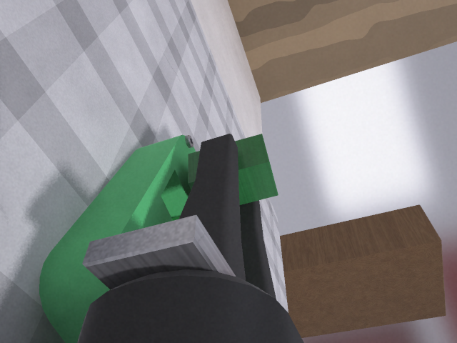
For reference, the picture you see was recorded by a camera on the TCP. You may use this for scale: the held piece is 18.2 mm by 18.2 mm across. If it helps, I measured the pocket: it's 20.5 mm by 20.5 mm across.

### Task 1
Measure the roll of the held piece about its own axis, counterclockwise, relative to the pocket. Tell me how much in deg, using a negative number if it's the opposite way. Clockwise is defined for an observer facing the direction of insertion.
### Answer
17

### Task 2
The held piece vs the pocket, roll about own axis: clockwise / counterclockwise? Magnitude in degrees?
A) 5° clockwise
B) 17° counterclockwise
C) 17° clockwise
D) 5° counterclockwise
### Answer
B

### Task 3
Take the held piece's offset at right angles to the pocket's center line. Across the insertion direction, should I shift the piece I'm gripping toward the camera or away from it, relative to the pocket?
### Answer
I should shift it toward the camera.

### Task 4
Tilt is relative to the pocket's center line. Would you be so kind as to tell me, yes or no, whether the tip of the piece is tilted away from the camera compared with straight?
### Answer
No

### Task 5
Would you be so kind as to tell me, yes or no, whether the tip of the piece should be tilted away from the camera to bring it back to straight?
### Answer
Yes

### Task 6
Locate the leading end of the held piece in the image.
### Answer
(195, 184)

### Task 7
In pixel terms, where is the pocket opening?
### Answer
(179, 205)

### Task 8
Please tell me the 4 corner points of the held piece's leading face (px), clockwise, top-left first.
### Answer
(187, 154), (201, 184), (202, 214), (187, 183)

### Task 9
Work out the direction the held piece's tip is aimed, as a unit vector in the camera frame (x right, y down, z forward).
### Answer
[-0.96, 0.25, 0.11]

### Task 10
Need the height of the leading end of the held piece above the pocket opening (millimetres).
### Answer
3.3 mm

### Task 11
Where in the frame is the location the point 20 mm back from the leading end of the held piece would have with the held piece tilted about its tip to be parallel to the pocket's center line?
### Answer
(241, 171)

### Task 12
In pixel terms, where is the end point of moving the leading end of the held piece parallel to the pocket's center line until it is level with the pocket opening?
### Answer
(188, 186)
